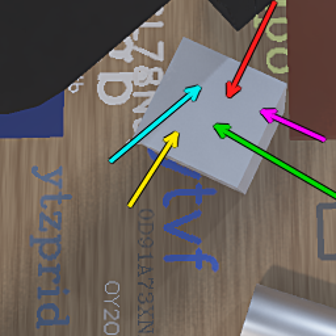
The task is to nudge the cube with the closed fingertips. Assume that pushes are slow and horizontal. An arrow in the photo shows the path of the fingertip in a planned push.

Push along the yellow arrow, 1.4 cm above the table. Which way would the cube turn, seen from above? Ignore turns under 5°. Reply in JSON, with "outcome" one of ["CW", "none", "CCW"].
{"outcome": "CW"}
